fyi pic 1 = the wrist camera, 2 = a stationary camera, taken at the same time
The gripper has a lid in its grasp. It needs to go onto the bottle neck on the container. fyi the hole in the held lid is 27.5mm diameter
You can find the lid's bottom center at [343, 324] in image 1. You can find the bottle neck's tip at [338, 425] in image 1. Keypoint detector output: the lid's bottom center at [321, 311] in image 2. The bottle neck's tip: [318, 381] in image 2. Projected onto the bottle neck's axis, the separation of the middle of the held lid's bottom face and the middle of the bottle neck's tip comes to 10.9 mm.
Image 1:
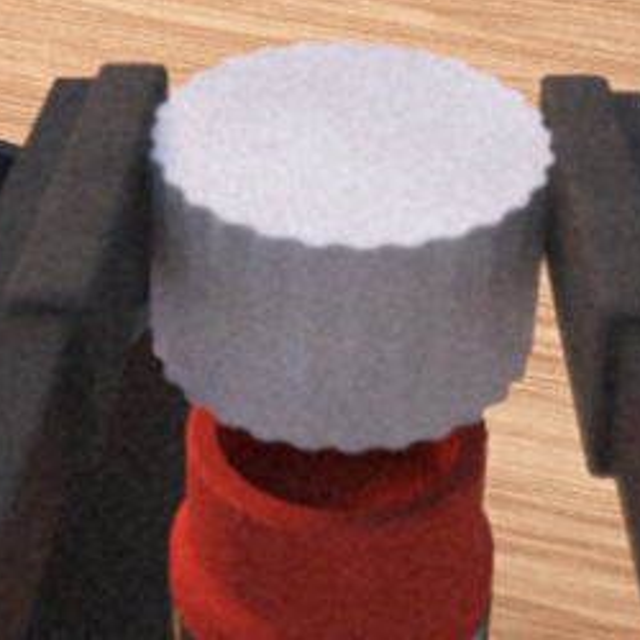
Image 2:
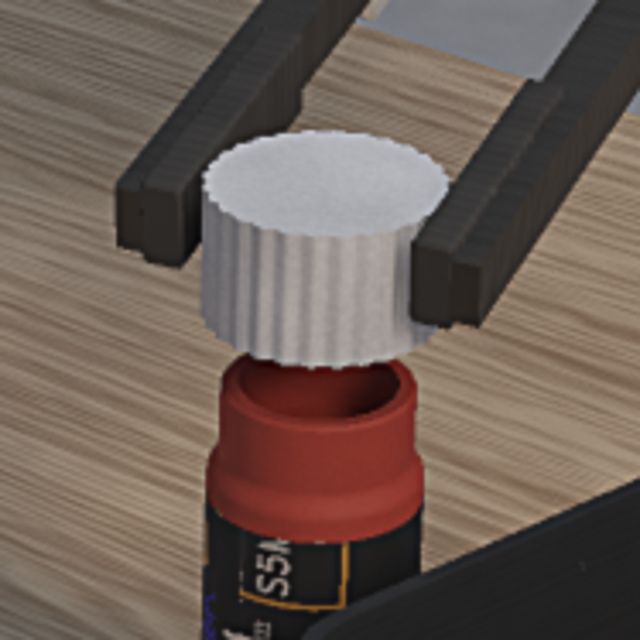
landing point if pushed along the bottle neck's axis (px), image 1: [338, 424]
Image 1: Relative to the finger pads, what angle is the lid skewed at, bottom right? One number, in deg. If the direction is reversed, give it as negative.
-1.1
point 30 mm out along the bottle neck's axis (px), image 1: [352, 135]
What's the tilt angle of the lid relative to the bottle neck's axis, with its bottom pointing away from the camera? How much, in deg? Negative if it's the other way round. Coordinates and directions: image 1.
0.1
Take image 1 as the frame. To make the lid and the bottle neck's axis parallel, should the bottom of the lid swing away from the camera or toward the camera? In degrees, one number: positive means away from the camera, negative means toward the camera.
-0.1
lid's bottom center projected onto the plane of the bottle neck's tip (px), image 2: [318, 382]
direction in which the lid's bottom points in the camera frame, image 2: [0.02, 0.85, 0.53]
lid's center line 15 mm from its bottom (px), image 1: [350, 177]
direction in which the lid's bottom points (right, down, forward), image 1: [-0.06, 0.89, 0.45]
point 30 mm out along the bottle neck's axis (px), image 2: [327, 182]
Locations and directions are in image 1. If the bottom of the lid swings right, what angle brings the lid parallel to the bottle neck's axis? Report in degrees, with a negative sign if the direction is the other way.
0.2
